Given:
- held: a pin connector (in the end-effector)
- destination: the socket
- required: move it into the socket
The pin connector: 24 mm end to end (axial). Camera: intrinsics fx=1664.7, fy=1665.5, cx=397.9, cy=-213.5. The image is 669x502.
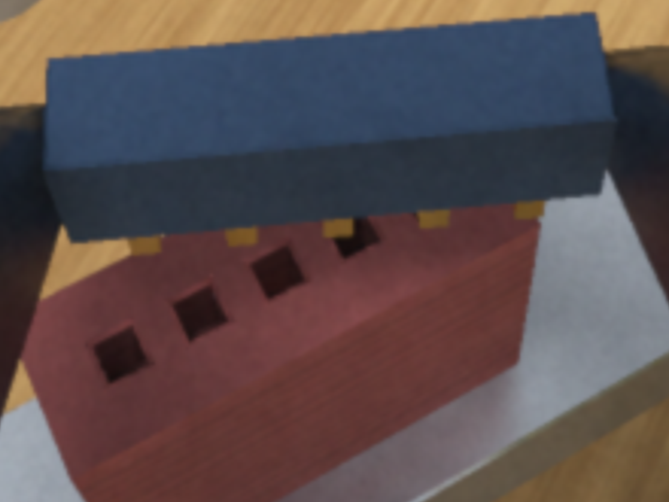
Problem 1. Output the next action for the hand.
Swing the pin connector's tail end 2 degrees towards the camera, pivoting on its bottom. Turn it 23 degrees counterclockwise, as seen from its tail end. Shift the pin connector 5.9 mm left and 3.7 mm away from the camera. Then guide it straight in.
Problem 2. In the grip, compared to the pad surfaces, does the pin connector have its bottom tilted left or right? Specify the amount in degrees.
left, 1 degree
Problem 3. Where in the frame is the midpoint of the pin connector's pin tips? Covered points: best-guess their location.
(337, 222)
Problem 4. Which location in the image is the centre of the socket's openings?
(276, 270)
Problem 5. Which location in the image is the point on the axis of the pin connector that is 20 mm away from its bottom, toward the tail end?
(330, 111)
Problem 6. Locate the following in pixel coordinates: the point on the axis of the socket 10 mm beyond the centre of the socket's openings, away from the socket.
(269, 231)
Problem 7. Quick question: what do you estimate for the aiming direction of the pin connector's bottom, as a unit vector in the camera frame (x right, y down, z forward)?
[0.00, 0.62, 0.78]
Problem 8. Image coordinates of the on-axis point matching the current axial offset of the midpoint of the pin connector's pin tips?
(261, 192)
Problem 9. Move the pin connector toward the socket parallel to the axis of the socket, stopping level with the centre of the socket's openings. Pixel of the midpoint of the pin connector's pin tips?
(345, 298)
